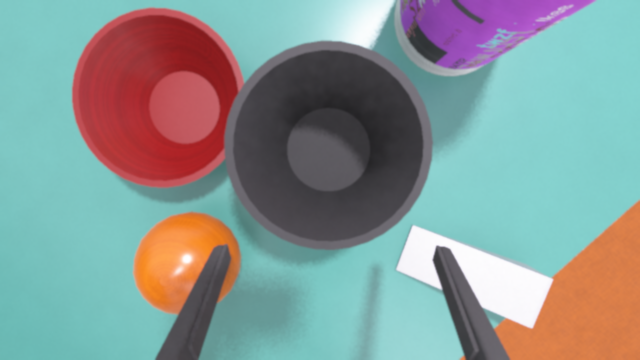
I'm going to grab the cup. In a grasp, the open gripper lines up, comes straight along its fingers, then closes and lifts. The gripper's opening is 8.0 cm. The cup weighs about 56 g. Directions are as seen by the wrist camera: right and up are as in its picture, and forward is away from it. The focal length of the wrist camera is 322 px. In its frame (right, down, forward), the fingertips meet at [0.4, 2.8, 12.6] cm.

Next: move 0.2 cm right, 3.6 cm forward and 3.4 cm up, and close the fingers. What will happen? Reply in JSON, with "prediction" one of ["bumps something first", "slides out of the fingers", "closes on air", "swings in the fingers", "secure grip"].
{"prediction": "secure grip"}
